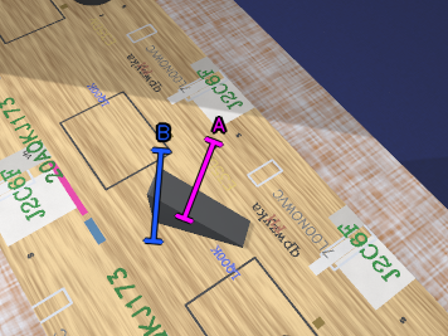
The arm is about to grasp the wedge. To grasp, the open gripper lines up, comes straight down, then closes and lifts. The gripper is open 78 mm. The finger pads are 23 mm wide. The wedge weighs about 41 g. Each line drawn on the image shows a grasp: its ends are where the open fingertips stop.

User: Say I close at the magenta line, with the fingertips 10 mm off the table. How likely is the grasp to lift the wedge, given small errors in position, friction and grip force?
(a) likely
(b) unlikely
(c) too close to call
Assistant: b
